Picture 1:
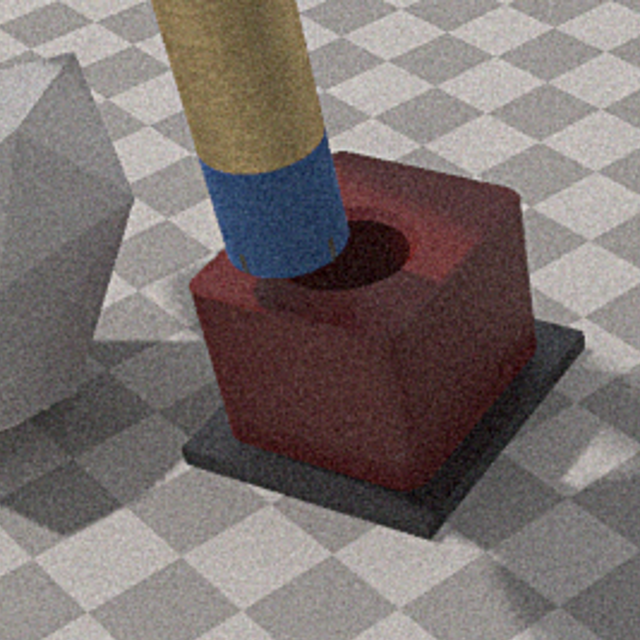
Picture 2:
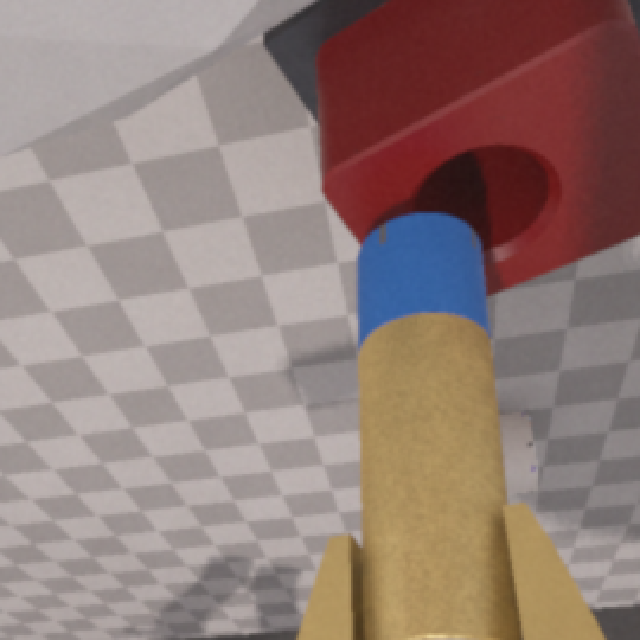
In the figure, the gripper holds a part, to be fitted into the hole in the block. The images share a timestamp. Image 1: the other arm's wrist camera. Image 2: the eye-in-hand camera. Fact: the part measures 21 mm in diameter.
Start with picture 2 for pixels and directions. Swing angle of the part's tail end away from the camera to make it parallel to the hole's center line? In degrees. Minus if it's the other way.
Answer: -1

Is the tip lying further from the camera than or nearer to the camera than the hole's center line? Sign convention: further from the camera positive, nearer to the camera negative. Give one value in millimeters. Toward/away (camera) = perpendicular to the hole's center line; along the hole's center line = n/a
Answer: 0.3

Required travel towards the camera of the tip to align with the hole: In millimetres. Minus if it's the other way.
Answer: 0.3

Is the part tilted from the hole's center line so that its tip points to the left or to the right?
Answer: right

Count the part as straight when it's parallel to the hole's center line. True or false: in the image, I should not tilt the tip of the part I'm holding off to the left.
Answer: False

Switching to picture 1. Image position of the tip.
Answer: [288, 242]

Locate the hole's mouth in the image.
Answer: [344, 247]

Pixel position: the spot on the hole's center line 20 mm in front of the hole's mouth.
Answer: [323, 144]

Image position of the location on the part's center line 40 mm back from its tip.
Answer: [229, 19]

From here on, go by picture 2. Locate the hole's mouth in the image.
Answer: [481, 210]

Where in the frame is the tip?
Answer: [417, 258]

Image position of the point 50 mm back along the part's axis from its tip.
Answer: [434, 524]

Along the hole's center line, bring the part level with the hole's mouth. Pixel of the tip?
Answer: [414, 228]

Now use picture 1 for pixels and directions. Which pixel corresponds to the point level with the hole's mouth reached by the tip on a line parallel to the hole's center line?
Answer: [296, 277]

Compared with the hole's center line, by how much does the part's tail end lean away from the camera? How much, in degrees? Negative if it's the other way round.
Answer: -2

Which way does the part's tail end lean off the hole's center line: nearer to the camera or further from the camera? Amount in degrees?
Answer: nearer, 2 deg
